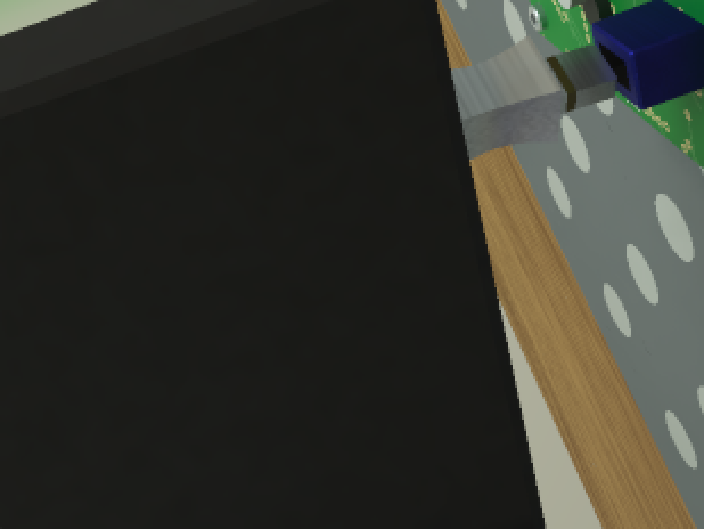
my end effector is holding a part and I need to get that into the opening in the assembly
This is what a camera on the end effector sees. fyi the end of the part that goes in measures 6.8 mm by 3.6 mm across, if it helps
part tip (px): (605, 70)
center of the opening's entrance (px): (614, 66)
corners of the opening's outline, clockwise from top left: (598, 41), (625, 61), (631, 92), (604, 71)
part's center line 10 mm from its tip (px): (528, 93)
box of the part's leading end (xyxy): [592, 43, 618, 97]
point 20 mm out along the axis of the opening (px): (464, 122)
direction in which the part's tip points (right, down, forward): [0.95, -0.29, -0.15]
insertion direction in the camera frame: [0.92, -0.35, -0.18]
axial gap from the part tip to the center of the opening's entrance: 1 mm
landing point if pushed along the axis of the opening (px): (614, 66)
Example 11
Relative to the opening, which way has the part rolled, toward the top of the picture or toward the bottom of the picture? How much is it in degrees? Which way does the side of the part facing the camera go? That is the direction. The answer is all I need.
down, 24°
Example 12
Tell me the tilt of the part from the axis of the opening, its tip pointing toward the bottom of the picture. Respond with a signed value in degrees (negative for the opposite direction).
4
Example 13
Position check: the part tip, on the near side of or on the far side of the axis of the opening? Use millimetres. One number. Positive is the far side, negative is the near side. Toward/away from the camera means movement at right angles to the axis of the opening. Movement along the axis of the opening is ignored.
0
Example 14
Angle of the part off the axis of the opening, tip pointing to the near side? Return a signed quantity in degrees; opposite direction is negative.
-2
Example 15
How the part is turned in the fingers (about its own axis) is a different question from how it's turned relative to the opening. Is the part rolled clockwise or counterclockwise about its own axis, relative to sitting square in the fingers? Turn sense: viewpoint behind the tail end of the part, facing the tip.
clockwise
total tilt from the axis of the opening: 4°
